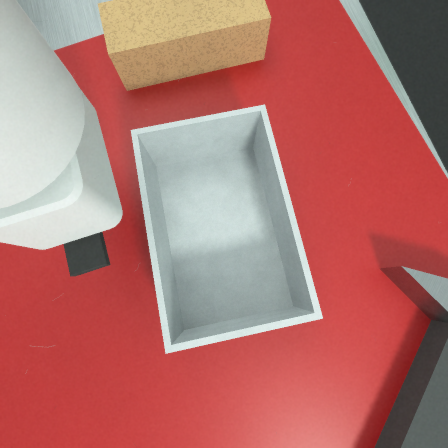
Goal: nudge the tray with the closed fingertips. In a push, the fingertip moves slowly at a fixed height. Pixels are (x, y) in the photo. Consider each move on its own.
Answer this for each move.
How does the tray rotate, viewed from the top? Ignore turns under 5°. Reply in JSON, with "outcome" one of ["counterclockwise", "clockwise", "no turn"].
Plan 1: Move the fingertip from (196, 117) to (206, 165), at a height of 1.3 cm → {"outcome": "no turn"}
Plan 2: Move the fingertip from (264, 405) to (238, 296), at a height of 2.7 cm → {"outcome": "no turn"}
